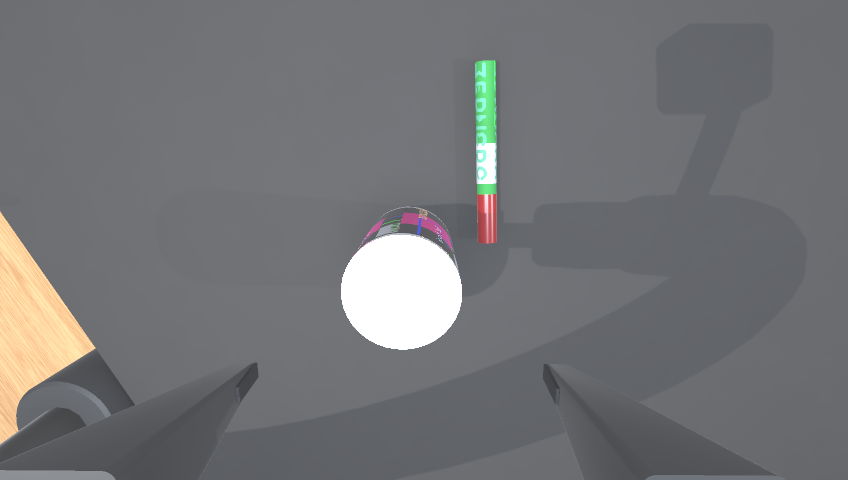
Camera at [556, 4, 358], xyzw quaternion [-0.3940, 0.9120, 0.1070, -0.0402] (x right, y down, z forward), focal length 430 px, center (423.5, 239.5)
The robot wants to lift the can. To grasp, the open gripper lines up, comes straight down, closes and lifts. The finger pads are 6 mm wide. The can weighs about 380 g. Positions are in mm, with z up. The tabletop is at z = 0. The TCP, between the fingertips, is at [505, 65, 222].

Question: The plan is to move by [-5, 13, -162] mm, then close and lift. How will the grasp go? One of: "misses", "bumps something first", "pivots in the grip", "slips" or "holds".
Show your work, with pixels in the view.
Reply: Open fingertips: [338, 268] and [476, 268]
Their height above the table: 59 mm
Way in: clear.
The fingers overlap it by 51 mm from their tips.
Width at the pads: 73 mm
Once gripped, the pads press on it head-on.
Weight: about 380 g
Center of mass: [406, 267], 1 mm horizontally from the middle of where it's gripped
The pads can hold that.
Answer: holds

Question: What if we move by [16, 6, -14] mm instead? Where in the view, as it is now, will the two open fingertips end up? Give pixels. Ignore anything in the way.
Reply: [232, 332] and [495, 333]

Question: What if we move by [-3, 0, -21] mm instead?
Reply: [282, 347] and [533, 347]

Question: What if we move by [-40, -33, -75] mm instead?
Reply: [412, 306] and [604, 307]

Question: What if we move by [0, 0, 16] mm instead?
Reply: [238, 396] and [556, 398]

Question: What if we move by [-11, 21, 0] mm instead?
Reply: [244, 425] and [519, 426]

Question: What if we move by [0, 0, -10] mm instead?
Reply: [268, 355] and [536, 356]

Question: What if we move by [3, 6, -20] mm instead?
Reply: [262, 347] and [514, 348]

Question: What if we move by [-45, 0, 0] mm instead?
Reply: [349, 451] and [622, 452]
